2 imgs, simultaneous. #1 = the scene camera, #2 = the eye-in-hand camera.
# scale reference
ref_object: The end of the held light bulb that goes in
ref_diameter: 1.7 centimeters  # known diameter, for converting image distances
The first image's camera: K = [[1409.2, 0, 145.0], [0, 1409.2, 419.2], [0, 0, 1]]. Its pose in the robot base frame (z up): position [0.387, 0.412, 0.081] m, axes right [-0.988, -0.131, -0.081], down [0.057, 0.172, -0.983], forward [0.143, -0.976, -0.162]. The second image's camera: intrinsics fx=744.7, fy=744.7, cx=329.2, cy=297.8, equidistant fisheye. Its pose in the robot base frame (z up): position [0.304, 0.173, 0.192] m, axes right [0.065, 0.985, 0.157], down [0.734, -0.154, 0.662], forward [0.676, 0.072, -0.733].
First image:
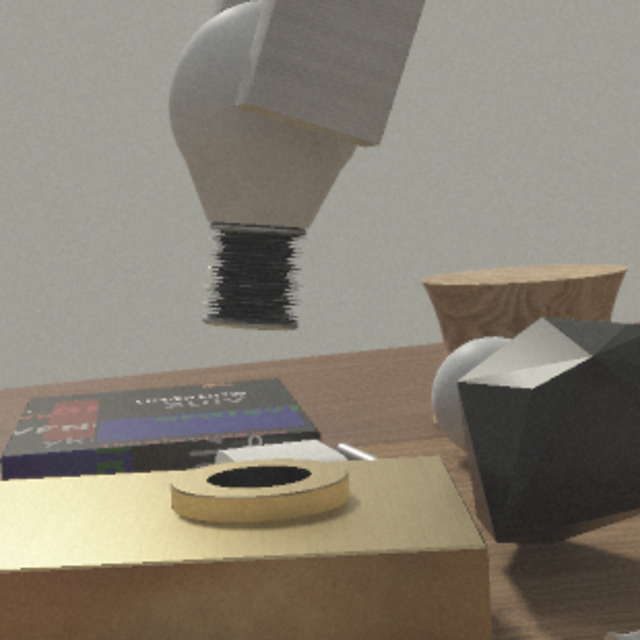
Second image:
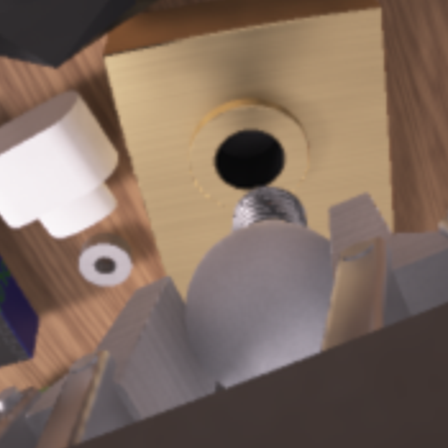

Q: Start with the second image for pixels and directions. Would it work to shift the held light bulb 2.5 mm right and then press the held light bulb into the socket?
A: No. That move goes the wrong way. Tilt the held light bulb's tail end 3 degrees right and 8 degrees away from the camera, pivoting on its leading end. Move the held light bulb 2.5 mm left. Then slide it straight in.
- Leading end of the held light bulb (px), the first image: [250, 326]
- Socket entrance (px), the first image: [258, 476]
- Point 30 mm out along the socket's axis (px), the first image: [246, 304]
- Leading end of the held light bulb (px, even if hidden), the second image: [269, 217]
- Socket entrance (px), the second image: [249, 160]
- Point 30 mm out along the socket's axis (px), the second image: [259, 230]
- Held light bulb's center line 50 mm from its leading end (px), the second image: [277, 355]
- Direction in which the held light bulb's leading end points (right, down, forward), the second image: [-0.10, -0.56, 0.83]
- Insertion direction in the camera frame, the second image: [-0.16, -0.66, 0.73]
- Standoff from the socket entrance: 26.5 mm
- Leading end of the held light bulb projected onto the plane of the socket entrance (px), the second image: [259, 157]
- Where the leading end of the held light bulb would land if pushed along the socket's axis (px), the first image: [260, 479]

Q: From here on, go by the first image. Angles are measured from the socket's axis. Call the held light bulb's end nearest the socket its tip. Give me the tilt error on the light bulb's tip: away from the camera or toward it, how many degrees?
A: Toward the camera, 2°

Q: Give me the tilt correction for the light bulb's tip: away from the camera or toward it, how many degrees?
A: Away from the camera, 2°
